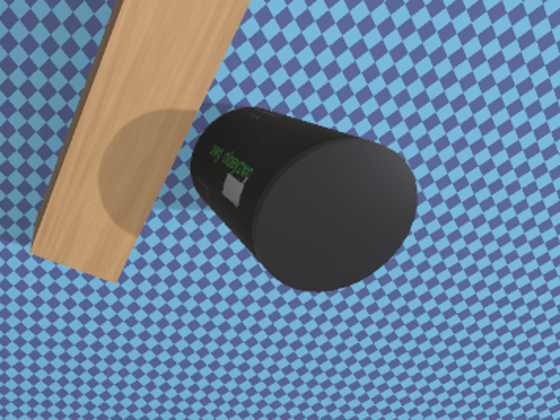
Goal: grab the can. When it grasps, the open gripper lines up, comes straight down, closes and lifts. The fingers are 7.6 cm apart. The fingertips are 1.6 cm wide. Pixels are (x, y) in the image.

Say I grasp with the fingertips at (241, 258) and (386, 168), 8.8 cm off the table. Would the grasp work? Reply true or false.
true
